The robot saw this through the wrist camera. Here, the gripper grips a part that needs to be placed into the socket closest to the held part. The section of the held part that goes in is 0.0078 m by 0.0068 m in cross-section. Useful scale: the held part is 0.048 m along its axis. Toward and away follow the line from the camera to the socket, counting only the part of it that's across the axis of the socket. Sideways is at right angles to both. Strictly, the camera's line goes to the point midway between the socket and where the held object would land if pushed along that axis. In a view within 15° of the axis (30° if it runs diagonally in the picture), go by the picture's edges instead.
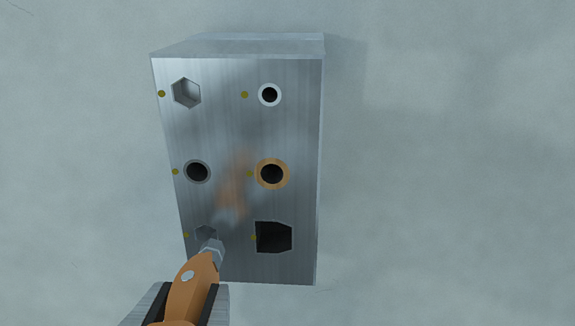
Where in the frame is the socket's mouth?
(206, 235)

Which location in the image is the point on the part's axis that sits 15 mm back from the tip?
(200, 281)

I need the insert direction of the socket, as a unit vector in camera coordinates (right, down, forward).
[0.06, -0.45, 0.89]

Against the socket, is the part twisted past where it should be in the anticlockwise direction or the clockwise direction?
anticlockwise

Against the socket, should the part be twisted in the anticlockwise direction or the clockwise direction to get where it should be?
clockwise

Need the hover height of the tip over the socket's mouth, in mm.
5.0

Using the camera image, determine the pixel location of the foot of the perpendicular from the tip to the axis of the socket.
(201, 244)

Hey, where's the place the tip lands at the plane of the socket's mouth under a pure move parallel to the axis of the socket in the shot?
(218, 236)

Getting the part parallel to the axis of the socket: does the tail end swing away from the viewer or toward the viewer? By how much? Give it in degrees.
0°

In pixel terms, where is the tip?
(214, 246)
